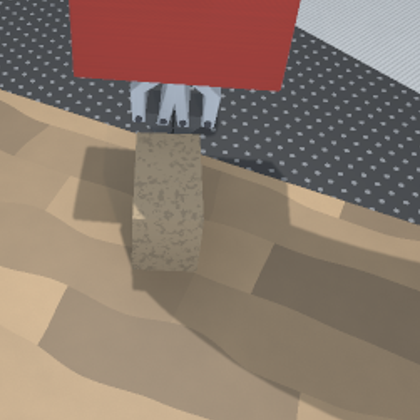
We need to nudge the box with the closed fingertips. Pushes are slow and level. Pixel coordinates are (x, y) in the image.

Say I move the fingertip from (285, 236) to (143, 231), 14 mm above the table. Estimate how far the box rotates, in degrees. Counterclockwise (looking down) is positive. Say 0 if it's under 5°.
-56
